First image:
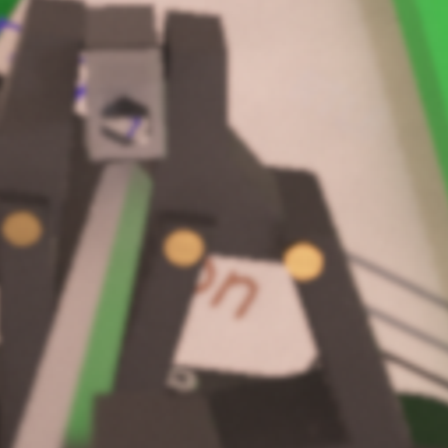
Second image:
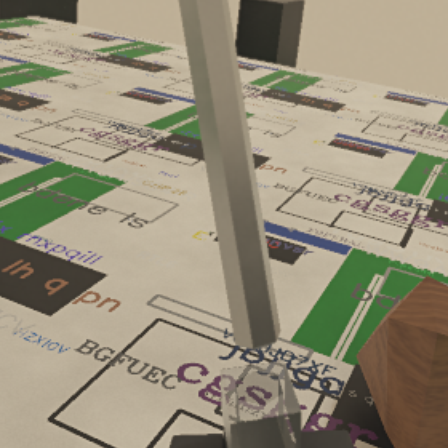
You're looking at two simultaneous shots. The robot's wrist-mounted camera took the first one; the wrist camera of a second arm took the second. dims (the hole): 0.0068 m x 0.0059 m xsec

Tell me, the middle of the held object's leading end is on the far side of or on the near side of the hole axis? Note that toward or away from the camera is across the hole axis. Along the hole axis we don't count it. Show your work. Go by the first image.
The first image: leading end at (125, 184), hole at (125, 121)
The second image: leading end at (258, 340), hole at (258, 387)
Let g be the gap along the axis, d the offset away from the first image's camera, and s the offset to the right in the first image
s ≈ -0.3 mm
In the first image it looks 6.8 mm out along the axis: 0.47 g + 0.88 d = 6.8
In the second image it looks 5.4 mm out along the axis: 0.77 g - 0.63 d + 0.11 s = 5.4
Solving: g = 9.3 mm, d = 2.8 mm
Answer: Far side

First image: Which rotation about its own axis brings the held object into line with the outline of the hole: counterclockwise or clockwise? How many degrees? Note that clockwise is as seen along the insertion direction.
21° counterclockwise

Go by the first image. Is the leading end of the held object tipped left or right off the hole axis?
Right

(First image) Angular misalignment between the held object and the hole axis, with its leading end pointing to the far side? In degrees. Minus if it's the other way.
14
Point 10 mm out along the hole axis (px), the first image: (127, 165)
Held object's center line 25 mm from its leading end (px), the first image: (105, 262)
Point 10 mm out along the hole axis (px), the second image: (257, 322)
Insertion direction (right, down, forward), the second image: [0.02, 0.95, 0.30]
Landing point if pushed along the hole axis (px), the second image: (260, 402)
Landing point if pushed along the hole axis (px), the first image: (123, 142)

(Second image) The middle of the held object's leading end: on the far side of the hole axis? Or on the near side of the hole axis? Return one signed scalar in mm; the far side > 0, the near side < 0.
-2.7

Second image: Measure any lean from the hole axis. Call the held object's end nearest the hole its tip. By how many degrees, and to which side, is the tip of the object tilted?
7° to the right

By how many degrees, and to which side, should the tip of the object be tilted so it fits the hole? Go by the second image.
7° to the left

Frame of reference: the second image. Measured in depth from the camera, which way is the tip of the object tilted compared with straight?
Toward the camera

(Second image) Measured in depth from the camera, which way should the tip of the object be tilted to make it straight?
Away from the camera
